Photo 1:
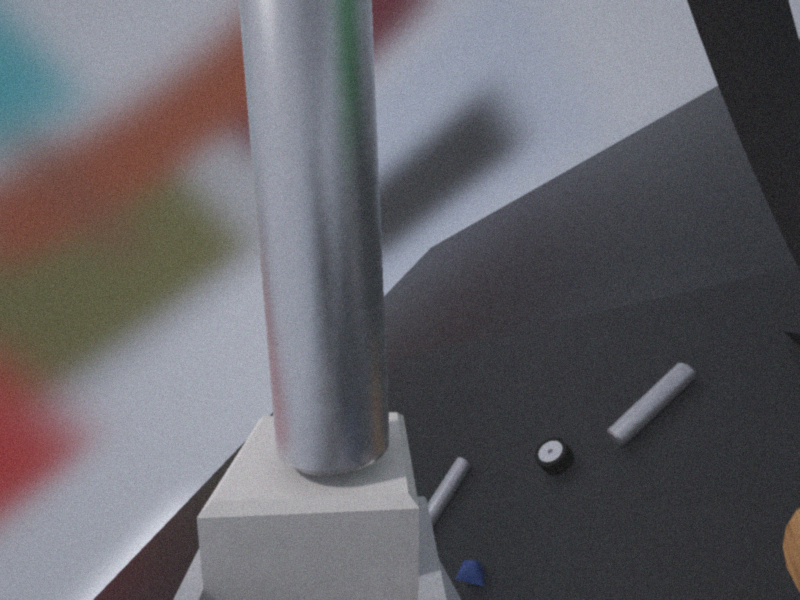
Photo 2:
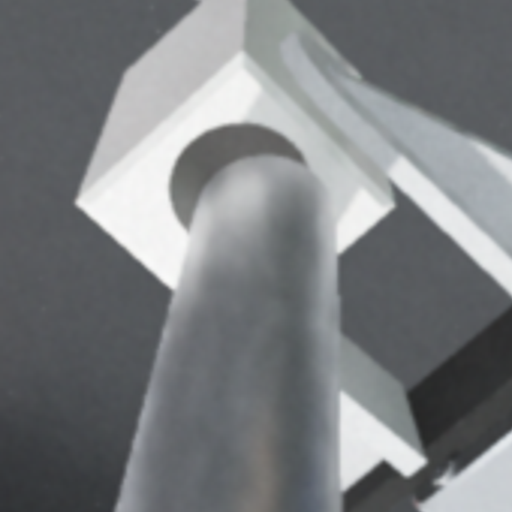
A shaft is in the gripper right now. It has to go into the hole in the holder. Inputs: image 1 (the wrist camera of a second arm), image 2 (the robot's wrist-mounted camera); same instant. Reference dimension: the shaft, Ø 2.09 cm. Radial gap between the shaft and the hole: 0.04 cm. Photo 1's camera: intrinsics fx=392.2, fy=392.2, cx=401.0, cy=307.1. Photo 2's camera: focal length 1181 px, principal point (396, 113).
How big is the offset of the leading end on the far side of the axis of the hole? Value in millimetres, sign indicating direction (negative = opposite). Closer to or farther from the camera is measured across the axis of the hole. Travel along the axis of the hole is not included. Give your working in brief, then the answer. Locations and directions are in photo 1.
Photo 1: leading end at (334, 450), hole at (335, 442)
Photo 2: leading end at (267, 215), hole at (240, 189)
Let g be the gap along the axis, d the offset away from photo 1's camera, and s the offset to the right in photo 1
s ≈ -0.2 mm
In photo 1 it looks -1.3 mm out along the axis: 0.88 g + 0.47 d = -1.3
In photo 2 it looks 4.1 mm across the axis (right is positive): -0.8 d + 0.61 s = 4.1
Solving: g = 1.3 mm, d = -5.3 mm
Final answer: -5.3
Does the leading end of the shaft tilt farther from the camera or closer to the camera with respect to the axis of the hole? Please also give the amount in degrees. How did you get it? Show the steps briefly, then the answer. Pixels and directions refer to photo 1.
If it were straight, the shaft would be seen about 61° from end-on
It's seen about 63° from end-on
Its tail end leans 63 - 61 = 2° farther from the camera, so its leading end points closer to the camera
Final answer: 2° closer
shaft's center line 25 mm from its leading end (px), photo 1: (326, 319)
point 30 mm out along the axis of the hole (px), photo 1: (331, 296)
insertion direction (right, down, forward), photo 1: [0.00, 0.99, 0.17]
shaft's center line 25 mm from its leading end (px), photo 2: (257, 293)
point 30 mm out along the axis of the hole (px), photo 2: (236, 281)
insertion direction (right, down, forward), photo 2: [-0.10, -0.32, 0.94]
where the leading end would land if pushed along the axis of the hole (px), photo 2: (267, 211)
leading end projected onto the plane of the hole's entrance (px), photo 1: (335, 457)
